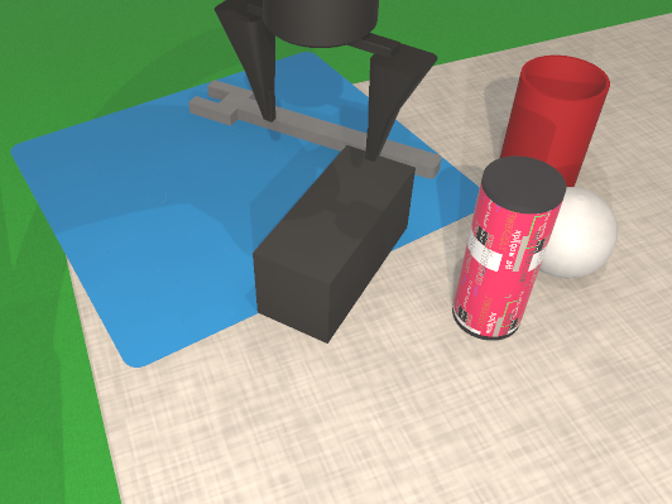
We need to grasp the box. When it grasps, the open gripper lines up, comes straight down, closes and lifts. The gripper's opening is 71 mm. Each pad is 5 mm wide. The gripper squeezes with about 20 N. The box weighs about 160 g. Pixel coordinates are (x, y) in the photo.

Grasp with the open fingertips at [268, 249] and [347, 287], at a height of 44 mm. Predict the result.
It's held firmly, and lifts cleanly.
